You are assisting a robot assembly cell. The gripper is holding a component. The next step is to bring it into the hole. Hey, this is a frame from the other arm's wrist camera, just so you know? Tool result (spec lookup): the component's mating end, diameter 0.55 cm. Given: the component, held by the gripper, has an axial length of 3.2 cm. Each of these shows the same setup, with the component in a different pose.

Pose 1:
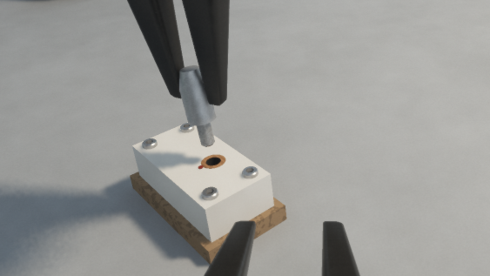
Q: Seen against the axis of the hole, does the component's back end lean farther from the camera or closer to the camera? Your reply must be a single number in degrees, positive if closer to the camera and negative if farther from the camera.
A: -7
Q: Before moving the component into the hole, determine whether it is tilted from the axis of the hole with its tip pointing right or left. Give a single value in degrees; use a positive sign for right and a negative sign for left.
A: 4
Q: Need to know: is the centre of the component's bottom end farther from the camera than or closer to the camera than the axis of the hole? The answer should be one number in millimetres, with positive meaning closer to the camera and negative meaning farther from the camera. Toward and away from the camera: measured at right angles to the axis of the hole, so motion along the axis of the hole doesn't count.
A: -0.9
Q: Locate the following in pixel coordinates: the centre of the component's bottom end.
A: (208, 144)
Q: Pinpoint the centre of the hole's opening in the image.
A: (213, 161)
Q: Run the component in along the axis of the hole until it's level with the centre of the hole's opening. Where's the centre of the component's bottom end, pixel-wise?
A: (211, 160)
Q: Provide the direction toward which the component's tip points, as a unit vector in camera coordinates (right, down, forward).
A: [0.13, 0.92, 0.37]

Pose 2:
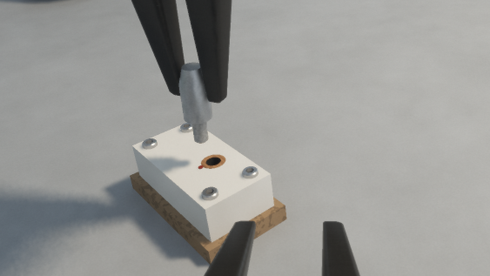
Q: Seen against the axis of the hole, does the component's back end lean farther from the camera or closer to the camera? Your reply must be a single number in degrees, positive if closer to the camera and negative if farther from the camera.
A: 2
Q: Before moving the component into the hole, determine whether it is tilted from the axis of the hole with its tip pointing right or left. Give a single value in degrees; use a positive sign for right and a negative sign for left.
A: -2
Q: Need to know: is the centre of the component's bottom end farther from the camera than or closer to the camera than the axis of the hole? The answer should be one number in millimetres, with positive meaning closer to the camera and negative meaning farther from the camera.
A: 0.0
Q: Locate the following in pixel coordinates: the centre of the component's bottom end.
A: (201, 140)
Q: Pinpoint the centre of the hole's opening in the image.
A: (213, 161)
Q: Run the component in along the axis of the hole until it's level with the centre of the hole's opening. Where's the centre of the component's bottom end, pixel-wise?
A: (205, 163)
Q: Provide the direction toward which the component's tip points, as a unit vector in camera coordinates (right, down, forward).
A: [-0.01, 0.88, 0.47]

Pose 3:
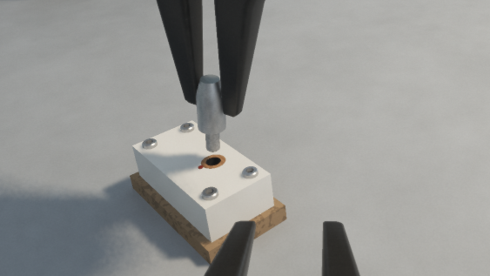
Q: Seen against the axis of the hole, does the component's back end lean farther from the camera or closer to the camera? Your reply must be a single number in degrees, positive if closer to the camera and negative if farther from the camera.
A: 5
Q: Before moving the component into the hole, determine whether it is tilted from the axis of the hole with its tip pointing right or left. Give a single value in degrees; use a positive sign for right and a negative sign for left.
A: -5
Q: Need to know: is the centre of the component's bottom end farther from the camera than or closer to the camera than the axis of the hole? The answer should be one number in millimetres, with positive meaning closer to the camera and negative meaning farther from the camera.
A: -1.1
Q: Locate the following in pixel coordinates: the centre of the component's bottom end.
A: (213, 149)
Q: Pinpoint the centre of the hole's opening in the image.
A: (213, 161)
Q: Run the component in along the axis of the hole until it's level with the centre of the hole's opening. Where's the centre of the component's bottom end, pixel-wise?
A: (214, 159)
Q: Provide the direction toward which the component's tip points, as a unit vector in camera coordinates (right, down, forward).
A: [-0.08, 0.86, 0.50]

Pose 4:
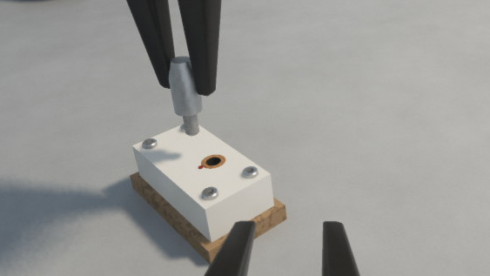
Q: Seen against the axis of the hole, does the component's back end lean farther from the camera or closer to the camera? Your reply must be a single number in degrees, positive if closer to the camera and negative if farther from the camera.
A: 0
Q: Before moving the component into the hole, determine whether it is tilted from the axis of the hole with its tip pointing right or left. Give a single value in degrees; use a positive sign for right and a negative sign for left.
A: -1
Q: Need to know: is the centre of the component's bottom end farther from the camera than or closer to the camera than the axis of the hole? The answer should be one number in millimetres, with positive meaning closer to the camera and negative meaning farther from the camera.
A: -6.5
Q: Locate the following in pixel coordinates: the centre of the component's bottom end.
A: (192, 133)
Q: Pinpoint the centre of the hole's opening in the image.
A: (213, 161)
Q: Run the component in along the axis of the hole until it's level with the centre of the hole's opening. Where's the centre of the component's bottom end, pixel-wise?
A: (197, 155)
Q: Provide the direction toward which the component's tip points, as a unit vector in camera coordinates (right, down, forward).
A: [0.02, 0.89, 0.45]

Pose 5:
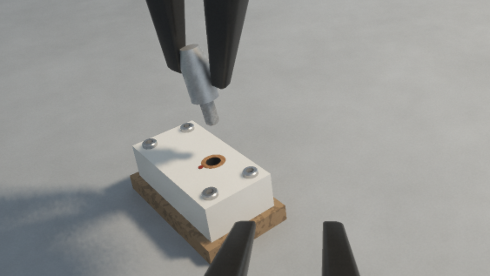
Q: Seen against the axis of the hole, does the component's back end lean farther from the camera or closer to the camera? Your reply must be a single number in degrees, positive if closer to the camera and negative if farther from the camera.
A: -6
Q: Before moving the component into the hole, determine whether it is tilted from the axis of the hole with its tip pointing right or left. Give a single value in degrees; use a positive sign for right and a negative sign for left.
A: 7
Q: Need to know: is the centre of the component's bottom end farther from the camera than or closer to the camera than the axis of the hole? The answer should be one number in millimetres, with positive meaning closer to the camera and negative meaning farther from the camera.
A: -3.7
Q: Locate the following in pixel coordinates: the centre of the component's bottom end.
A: (213, 123)
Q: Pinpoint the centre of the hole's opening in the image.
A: (213, 161)
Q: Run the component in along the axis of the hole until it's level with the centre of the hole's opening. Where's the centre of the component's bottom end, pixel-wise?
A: (218, 155)
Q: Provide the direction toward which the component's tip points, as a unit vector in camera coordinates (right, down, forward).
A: [0.19, 0.90, 0.39]
